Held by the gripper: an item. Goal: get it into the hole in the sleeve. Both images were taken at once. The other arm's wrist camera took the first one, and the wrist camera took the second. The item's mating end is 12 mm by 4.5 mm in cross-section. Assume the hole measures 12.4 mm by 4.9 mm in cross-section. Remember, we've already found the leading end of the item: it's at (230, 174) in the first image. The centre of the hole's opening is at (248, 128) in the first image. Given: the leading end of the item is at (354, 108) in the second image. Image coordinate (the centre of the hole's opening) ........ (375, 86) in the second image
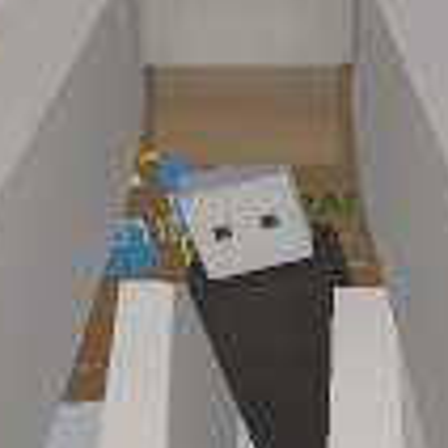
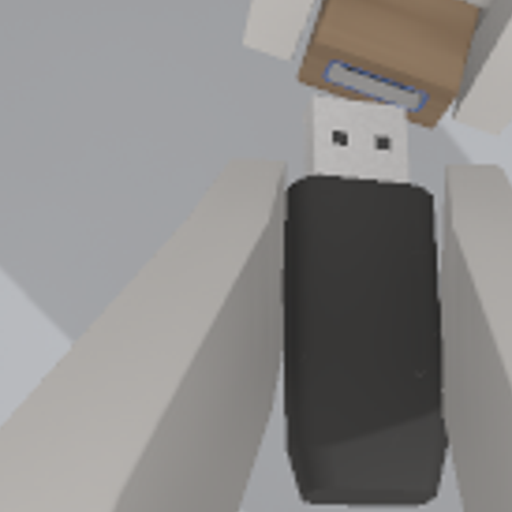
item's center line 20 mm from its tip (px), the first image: (280, 308)
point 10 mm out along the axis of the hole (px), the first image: (249, 197)
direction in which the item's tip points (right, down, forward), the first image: [-0.27, -0.84, -0.47]
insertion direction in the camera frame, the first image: [0.00, -0.82, -0.57]
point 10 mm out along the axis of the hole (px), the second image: (355, 154)
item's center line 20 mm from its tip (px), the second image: (360, 257)
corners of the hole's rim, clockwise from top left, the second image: (333, 61), (426, 95), (415, 110), (325, 78)
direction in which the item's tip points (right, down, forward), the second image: [-0.04, -0.92, 0.40]
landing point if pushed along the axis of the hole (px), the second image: (364, 75)
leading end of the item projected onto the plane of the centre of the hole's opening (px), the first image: (229, 139)

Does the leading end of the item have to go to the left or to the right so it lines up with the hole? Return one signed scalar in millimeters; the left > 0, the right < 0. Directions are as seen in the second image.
-1.7

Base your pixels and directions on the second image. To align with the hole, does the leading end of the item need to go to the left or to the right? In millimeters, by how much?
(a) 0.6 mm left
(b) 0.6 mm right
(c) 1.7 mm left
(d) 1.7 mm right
d

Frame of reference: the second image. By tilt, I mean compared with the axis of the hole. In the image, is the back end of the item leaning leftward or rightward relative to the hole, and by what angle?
Rightward, 16°

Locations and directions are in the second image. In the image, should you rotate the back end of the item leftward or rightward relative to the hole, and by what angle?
Leftward, 16°

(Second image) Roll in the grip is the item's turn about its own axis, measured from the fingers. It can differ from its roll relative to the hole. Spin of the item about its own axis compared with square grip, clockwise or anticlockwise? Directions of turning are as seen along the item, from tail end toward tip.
clockwise

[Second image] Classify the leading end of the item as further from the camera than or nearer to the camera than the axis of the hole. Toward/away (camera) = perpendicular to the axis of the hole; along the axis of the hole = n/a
nearer

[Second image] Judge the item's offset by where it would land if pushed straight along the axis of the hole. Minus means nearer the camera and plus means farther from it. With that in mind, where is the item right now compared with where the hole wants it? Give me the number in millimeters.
-2.0 mm

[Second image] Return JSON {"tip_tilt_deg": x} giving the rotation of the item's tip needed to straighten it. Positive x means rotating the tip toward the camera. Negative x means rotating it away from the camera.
{"tip_tilt_deg": 4}

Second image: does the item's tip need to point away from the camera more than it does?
no

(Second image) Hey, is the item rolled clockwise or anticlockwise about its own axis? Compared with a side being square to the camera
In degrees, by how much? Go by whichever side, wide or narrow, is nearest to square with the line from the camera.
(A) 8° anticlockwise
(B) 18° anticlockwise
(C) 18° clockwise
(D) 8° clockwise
C

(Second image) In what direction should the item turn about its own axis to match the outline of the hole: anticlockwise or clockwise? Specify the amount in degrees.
3° anticlockwise
